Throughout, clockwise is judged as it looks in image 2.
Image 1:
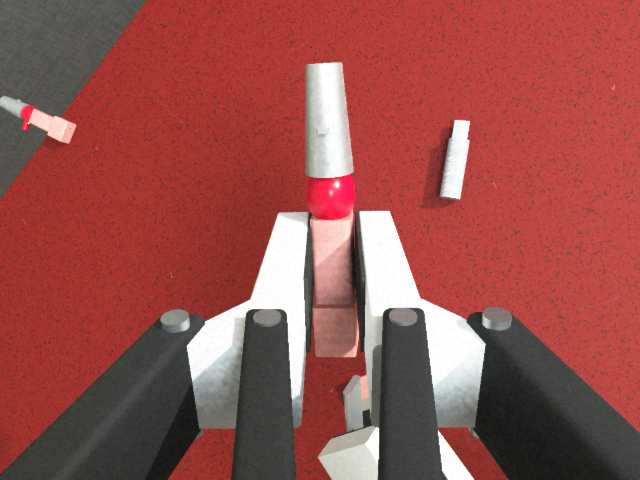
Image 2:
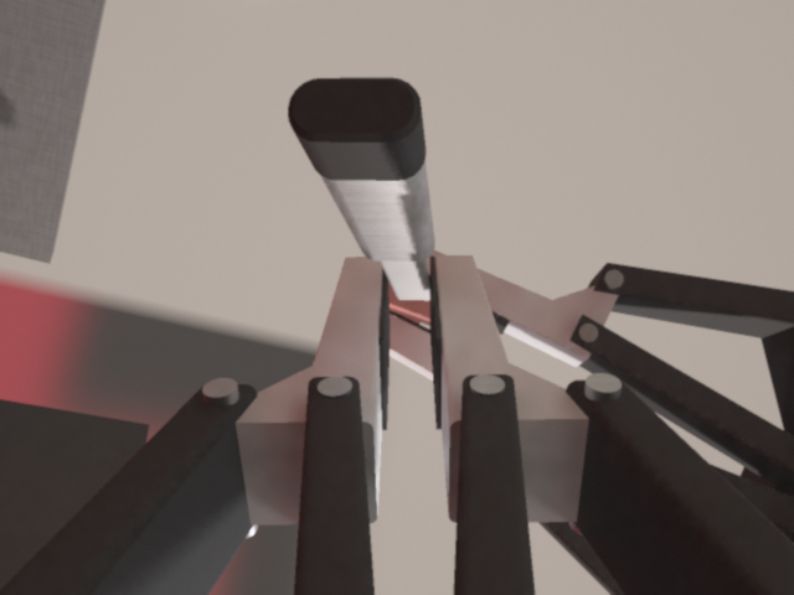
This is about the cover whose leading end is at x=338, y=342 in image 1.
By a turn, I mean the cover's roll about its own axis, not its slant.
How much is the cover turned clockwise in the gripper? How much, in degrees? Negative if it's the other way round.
-7
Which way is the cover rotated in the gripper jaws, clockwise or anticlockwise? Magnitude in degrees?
Anticlockwise, 7°
